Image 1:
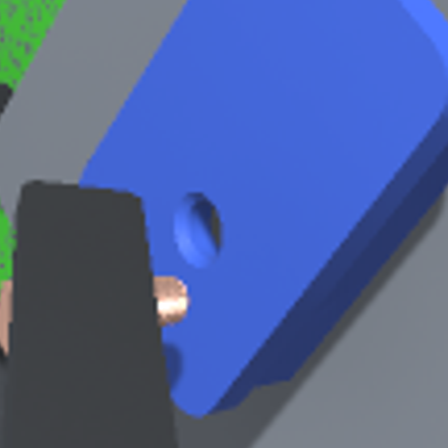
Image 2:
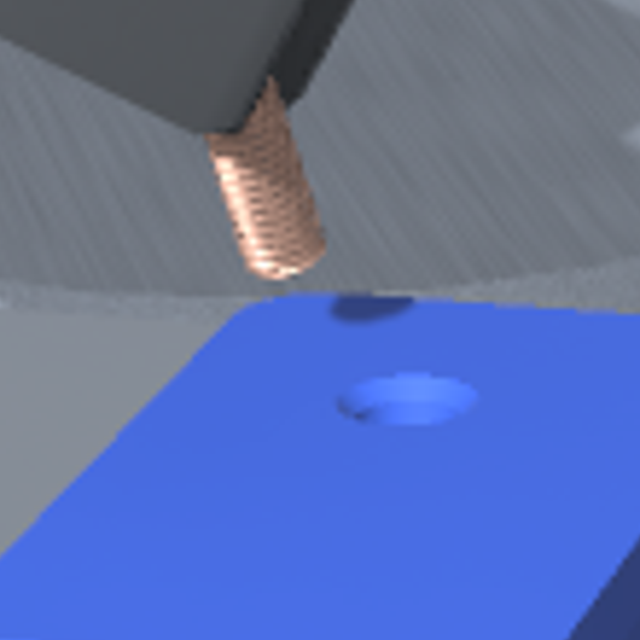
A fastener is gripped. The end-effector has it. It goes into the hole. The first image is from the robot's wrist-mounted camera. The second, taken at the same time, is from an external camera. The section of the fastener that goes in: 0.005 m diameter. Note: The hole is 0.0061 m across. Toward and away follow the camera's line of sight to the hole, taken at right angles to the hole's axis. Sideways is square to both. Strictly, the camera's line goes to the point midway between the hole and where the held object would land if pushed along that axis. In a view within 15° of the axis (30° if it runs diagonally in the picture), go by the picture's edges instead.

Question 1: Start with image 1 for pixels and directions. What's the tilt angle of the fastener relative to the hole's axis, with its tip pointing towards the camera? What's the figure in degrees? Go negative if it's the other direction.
-18
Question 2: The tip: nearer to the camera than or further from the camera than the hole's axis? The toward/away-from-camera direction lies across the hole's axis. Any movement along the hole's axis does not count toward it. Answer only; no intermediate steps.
Nearer
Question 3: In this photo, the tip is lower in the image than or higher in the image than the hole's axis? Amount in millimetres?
6.7 mm lower
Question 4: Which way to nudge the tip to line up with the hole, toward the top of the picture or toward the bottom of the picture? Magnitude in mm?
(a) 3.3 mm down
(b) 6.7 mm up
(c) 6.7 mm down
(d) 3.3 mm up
b
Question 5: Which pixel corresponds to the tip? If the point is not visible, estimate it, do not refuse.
(170, 299)
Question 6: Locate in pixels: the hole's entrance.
(197, 229)
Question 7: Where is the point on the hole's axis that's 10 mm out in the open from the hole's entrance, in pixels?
(128, 239)
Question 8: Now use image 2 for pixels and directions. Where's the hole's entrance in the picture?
(407, 400)
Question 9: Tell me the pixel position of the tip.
(286, 255)
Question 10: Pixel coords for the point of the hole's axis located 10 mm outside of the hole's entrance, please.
(401, 236)
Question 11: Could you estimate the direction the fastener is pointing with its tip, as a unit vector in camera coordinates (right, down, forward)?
[0.21, 0.81, 0.55]
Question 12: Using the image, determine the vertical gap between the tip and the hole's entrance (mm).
8.0
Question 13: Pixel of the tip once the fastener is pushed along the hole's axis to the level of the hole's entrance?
(291, 386)
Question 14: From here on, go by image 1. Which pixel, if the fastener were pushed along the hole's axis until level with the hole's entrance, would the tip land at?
(225, 290)
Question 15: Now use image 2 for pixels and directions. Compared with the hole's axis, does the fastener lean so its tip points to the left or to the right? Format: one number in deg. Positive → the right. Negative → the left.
+13
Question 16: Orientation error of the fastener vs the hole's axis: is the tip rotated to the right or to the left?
Right
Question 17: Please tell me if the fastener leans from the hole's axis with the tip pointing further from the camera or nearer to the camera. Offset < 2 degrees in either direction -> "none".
Further
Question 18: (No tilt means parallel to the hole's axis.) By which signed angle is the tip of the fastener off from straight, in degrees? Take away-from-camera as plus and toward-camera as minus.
+13°
